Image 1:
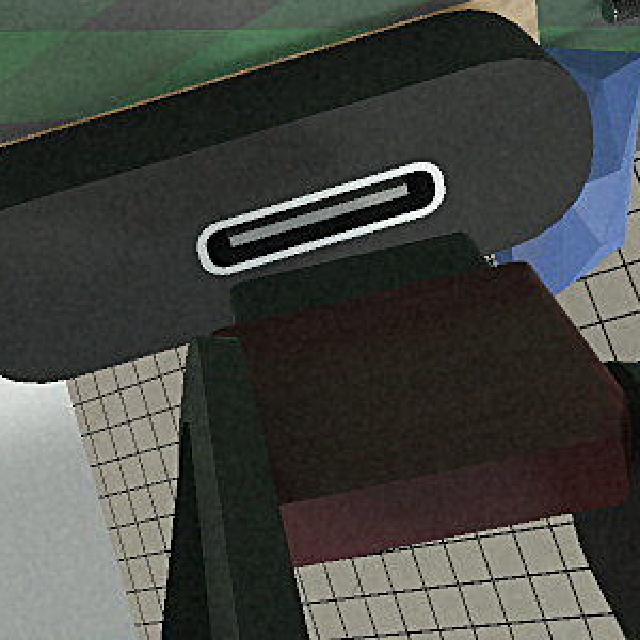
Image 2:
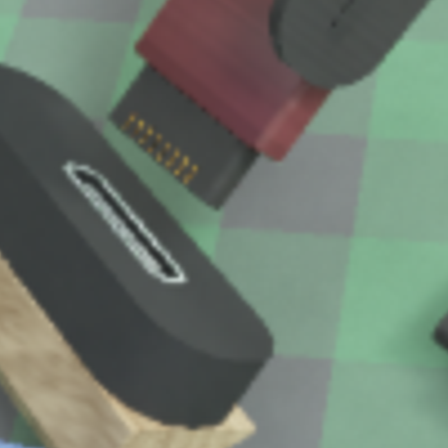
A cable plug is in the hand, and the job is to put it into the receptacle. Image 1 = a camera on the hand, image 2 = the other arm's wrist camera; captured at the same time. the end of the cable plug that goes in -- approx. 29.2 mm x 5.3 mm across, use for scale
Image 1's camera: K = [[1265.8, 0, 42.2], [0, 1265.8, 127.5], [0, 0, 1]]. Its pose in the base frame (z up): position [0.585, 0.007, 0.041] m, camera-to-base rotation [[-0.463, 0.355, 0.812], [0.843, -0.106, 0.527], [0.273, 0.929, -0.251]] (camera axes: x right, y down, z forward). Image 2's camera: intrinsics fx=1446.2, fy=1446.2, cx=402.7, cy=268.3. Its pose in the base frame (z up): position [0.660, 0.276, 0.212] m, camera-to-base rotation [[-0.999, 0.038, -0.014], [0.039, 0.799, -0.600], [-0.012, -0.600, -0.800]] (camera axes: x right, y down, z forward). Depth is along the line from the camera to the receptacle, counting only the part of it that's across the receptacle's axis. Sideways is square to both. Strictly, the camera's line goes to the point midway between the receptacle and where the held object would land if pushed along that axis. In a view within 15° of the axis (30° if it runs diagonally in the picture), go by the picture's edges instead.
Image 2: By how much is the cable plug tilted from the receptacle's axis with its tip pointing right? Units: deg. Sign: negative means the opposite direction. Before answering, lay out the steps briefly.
Tip at [161, 163]
20 mm back along its center line: [231, 66]
If it were straight, that would be at [224, 65]
The difference has a component of 6.7 px right
At about 6.17 px/mm, that's 6.7 / 6.17 = 1.1 mm
Its rear end leans asin(1.1 / 20) = 3° that way, so its tip points left
Answer: -3
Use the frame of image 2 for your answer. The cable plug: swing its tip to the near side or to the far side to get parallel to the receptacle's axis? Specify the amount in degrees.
far side, 13°
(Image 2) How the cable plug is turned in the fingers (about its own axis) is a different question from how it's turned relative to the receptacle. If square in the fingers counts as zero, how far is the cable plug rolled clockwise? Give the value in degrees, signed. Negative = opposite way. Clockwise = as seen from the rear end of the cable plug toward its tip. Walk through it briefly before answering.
Across its tip, its midline runs from [112, 120] to [214, 209]
Square in the fingers, that would run from [131, 131] to [195, 198]
So it's rolled about 18° counterclockwise
Answer: -18
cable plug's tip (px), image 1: [351, 276]
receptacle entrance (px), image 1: [320, 219]
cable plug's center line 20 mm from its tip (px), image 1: [387, 362]
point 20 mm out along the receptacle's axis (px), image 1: [374, 315]
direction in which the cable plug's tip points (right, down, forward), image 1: [0.04, -0.34, 0.94]
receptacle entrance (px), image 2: [124, 222]
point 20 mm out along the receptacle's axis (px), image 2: [184, 127]
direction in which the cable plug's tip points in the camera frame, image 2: [-0.60, 0.80, 0.08]
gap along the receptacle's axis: 12.5 mm
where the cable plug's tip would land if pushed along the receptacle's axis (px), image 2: [124, 221]
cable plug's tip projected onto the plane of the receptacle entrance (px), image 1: [319, 218]
